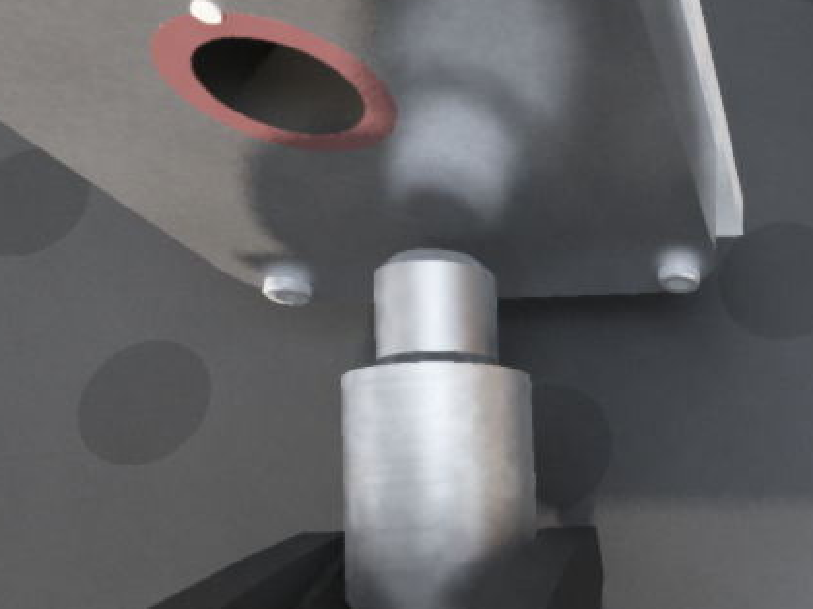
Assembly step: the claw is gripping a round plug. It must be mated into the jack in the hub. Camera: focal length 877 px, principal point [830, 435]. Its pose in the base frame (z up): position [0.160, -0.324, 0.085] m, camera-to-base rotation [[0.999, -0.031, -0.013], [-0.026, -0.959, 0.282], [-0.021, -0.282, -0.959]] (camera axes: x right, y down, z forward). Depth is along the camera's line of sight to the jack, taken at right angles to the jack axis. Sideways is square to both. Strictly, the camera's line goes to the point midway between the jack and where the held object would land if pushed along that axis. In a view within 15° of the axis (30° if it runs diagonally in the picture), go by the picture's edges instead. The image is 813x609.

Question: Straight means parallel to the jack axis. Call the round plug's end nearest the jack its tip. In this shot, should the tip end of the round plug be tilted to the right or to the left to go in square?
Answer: It should be tilted to the right.
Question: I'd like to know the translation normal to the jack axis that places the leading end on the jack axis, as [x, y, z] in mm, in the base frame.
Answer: [-2.1, 0.0, 26.5]
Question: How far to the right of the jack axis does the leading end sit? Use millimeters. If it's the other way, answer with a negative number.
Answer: 15.6
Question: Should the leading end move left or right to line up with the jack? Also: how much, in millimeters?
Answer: left, 15.6 mm
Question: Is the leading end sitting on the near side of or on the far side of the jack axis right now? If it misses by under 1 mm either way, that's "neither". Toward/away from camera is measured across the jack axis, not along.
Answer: far side
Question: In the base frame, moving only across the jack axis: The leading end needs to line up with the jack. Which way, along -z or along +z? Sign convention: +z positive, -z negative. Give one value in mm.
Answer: 26.5
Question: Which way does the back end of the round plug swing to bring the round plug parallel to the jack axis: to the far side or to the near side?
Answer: near side
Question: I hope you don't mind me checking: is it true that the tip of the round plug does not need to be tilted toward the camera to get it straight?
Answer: Yes
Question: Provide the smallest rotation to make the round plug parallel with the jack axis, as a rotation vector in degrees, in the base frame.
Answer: [-11, 0, -3]
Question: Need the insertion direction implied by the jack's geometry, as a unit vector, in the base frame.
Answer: [0.00, 1.00, 0.00]
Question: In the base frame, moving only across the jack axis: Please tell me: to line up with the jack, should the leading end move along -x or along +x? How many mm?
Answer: -x, 2.1 mm
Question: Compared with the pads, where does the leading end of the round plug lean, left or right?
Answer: left
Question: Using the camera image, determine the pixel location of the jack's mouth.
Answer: [281, 89]
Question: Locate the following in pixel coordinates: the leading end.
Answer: [435, 261]
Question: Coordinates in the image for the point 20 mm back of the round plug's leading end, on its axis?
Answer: [441, 430]
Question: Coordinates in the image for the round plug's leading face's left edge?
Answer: [393, 258]
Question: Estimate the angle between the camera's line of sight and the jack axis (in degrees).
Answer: 57°
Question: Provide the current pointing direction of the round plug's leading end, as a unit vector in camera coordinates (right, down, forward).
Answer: [-0.08, -0.99, 0.10]
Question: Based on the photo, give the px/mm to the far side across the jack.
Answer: 6.5
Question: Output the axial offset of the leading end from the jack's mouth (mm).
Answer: 3.3 mm
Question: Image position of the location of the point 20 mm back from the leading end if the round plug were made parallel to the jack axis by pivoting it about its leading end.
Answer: [417, 424]
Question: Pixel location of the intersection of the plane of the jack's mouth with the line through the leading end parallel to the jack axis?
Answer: [438, 236]
